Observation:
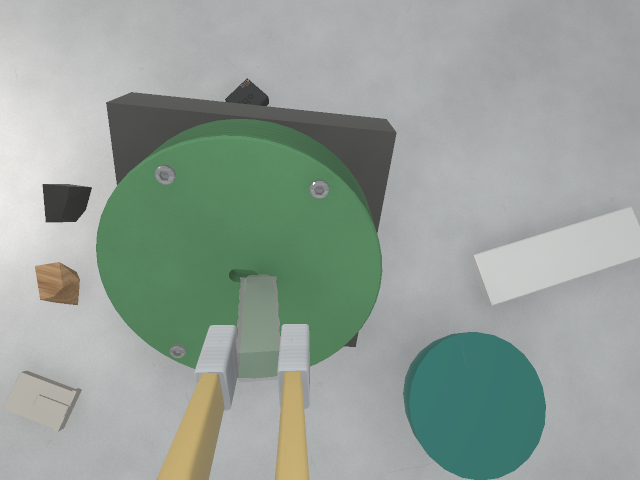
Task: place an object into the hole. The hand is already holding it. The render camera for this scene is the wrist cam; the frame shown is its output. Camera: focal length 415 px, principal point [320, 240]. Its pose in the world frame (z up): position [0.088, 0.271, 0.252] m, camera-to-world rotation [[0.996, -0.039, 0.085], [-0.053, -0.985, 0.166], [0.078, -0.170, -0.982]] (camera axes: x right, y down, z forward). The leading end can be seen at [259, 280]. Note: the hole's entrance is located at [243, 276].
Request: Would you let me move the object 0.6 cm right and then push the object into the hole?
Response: No. That move goes the wrong way. Swing the object's tail end 6 deg left, pivoting on its leading end. Turn it 4 deg clockwise, as seen from its tail end. Move the object 0.6 cm left. Then push it straight in.
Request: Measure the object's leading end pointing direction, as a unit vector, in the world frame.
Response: [-0.04, 0.62, -0.79]
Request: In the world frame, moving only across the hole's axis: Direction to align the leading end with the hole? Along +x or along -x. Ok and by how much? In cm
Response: 0.6 cm -x
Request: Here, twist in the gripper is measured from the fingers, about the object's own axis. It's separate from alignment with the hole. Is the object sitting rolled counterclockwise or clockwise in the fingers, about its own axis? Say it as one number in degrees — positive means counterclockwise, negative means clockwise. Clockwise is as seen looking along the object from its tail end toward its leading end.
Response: -3
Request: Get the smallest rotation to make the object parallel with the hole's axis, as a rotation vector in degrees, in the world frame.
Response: [0, -5, -4]
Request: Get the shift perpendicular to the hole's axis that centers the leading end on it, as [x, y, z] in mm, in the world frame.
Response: [-6.1, 1.3, 0.4]
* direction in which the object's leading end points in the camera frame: [-0.13, -0.47, 0.87]
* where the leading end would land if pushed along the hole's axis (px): [259, 278]
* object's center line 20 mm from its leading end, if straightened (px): [252, 311]
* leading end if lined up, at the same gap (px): [243, 277]
